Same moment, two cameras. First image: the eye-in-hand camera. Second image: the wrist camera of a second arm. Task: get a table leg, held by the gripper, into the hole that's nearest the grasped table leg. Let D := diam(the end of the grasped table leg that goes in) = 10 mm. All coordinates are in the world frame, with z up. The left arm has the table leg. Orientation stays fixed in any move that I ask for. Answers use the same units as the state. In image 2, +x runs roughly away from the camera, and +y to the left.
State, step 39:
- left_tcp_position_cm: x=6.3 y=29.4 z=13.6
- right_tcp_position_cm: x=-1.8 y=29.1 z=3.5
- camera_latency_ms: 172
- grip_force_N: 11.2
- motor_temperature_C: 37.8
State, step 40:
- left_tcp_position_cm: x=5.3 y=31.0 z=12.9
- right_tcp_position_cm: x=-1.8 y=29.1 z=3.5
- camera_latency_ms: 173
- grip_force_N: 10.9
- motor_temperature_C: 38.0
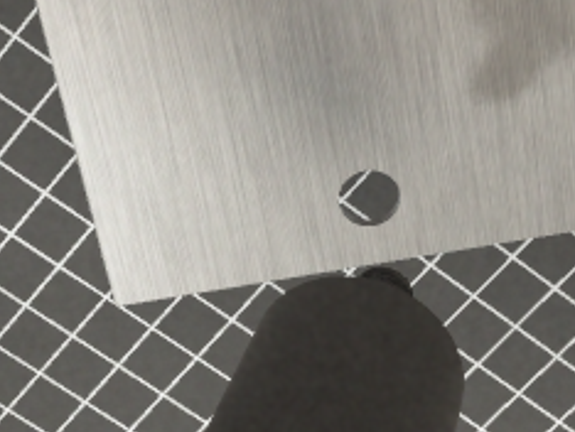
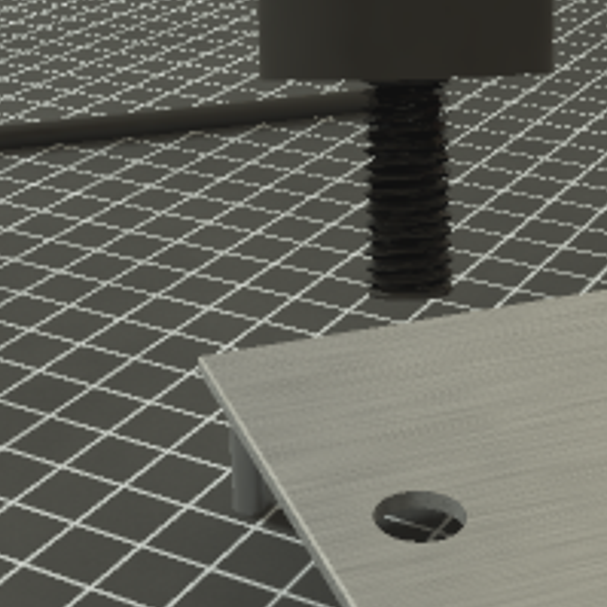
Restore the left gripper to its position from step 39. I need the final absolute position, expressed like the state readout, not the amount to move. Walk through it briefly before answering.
Now at x=5.3 y=31.0 z=12.9
Move by x=1.0 y=-1.6 z=0.7
x: 5.3 + 1.0 = 6.3
y: 31.0 - 1.6 = 29.4
z: 12.9 + 0.7 = 13.6
Answer: x=6.3 y=29.4 z=13.6
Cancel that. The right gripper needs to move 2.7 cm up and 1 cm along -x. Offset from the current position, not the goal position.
x=-1.0 y=0.0 z=2.7
